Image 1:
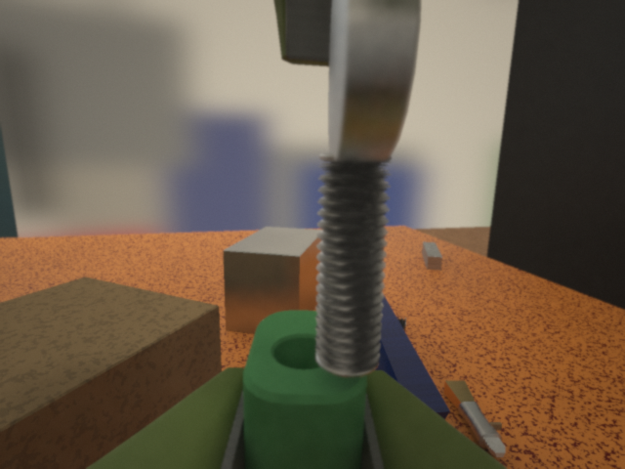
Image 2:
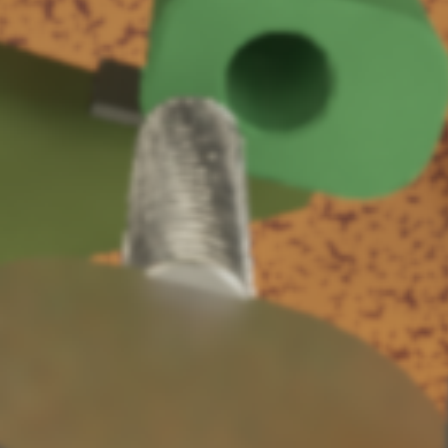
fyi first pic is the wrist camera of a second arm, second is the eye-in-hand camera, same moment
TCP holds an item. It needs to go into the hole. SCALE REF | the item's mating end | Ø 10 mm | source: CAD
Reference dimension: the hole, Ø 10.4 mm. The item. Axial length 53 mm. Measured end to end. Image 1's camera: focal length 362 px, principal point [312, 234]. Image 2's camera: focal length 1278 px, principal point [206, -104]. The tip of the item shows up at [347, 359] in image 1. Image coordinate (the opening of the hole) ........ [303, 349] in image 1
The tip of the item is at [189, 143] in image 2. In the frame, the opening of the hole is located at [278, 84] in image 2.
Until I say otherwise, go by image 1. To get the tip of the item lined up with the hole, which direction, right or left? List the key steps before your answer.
Leading end at [347, 359], hole at [303, 349]
Gap along the axis ≈ 2.7 mm
Pushed straight in, it lands at [346, 374]
Its miss has a component of 43.5 px right
Scale that way ≈ 6.08 px/mm
Offset = 43.5 / 6.08 = 7.2 mm
Final answer: left
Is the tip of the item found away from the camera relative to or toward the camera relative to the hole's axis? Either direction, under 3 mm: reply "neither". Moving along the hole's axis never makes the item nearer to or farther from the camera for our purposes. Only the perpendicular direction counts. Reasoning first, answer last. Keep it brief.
Image 1: leading end at [347, 359], hole at [303, 349]
Image 2: leading end at [189, 143], hole at [278, 84]
Let g be the gap along the axis, d the offset away from image 1's camera, and s the offset to the right in image 1
s ≈ 7.1 mm
In image 1 it looks -1.3 mm out along the axis: 0.85 g + 0.52 d - 0.03 s = -1.3
In image 2 it looks -9.0 mm across the axis (right is positive): 0.89 d - 0.46 s = -9.0
Solving: g = 2.7 mm, d = -6.4 mm
Final answer: toward
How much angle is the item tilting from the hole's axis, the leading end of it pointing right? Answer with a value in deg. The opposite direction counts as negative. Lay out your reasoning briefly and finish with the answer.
Leading end at [347, 359]
30 mm back along its center line: [354, 160]
If it were straight, that would be at [357, 160]
The difference has a component of 3.1 px left
At about 7.48 px/mm, that's 3.1 / 7.48 = 0.4 mm
Its rear end leans asin(0.4 / 30) = 1° that way, so its leading end points right
Final answer: 1
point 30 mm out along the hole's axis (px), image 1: [307, 175]
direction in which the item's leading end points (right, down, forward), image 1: [-0.01, 0.97, 0.24]
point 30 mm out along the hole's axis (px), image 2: [302, 243]
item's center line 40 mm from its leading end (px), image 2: [184, 405]
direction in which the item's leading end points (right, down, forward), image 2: [0.00, -0.22, 0.97]
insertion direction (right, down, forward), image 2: [0.00, -0.24, 0.97]
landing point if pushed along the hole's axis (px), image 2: [190, 131]
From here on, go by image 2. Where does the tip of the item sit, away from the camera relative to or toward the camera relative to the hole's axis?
away
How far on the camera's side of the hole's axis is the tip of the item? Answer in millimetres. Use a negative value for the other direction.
-4.2
